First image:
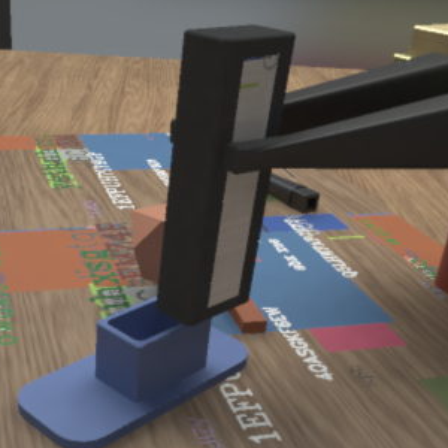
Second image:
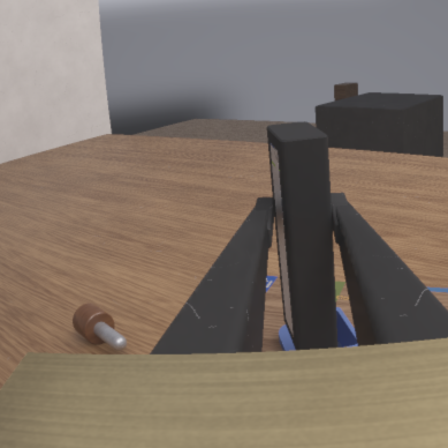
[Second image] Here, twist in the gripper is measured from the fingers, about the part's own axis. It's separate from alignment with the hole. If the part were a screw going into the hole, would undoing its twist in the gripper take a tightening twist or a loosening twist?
It would take a tightening twist of 12.0 degrees.
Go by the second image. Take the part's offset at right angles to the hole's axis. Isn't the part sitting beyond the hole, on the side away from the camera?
No
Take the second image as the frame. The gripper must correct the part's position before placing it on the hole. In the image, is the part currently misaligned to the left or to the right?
To the left
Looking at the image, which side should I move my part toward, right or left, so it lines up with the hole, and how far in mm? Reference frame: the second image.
Right, 8.3 mm
